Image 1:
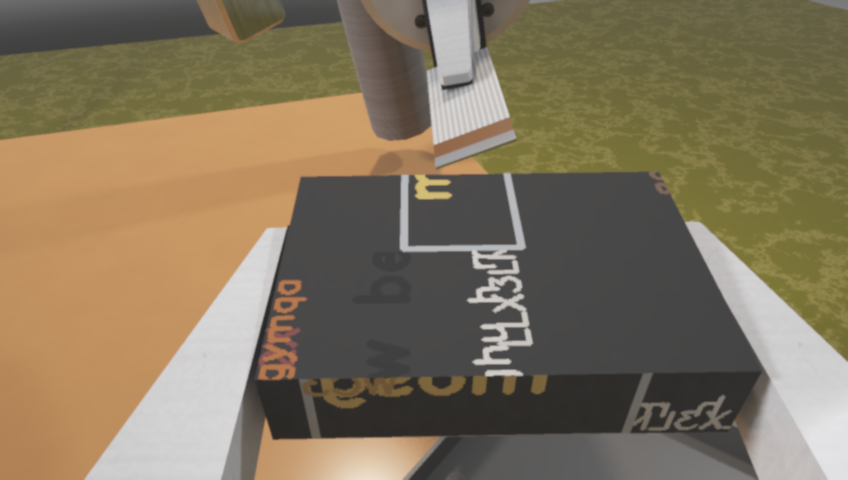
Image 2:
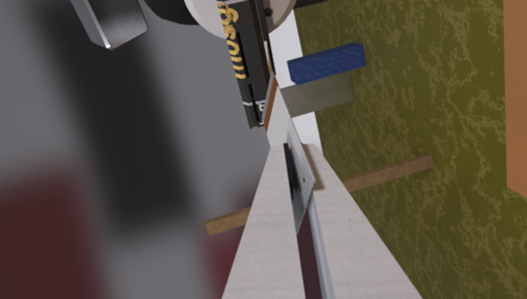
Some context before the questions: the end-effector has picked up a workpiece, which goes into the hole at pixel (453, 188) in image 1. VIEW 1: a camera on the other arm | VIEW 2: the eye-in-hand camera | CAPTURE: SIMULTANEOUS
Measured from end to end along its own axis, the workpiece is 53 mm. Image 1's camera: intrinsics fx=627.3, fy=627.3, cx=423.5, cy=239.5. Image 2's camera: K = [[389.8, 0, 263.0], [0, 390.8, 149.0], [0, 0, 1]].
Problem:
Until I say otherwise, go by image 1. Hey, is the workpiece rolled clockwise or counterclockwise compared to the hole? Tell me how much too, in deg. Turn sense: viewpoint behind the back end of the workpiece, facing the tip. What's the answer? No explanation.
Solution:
21° clockwise

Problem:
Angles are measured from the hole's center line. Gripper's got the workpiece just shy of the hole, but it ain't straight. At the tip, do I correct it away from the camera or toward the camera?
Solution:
Away

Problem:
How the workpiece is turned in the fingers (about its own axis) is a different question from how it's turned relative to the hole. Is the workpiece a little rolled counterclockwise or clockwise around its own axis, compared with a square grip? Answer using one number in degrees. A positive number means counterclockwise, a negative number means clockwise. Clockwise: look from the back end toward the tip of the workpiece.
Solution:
-11

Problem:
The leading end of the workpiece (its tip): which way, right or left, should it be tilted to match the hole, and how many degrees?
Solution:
Left, 2°

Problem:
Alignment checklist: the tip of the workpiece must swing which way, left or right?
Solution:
left

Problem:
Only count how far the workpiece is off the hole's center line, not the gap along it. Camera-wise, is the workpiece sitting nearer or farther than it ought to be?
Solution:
farther

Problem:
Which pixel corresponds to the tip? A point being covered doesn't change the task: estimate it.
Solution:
(475, 154)

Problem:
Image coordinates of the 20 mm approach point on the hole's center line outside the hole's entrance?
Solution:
(448, 129)

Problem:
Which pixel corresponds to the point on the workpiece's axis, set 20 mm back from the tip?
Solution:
(467, 112)

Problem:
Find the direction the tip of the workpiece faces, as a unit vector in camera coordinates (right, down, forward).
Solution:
[0.03, 0.60, -0.80]

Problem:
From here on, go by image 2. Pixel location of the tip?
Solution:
(267, 94)

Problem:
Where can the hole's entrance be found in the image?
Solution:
(243, 56)

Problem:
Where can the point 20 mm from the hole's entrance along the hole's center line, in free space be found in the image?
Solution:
(246, 83)

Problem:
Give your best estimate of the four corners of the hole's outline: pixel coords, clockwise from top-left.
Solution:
(235, 33), (239, 32), (249, 77), (246, 78)

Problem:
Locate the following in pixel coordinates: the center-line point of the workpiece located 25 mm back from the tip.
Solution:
(281, 137)

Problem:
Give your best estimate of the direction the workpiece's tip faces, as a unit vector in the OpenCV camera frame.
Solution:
[-0.16, -0.60, 0.78]

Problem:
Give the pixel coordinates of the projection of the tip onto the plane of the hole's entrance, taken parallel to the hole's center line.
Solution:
(262, 67)

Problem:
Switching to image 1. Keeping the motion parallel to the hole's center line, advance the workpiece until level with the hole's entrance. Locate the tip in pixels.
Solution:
(484, 214)
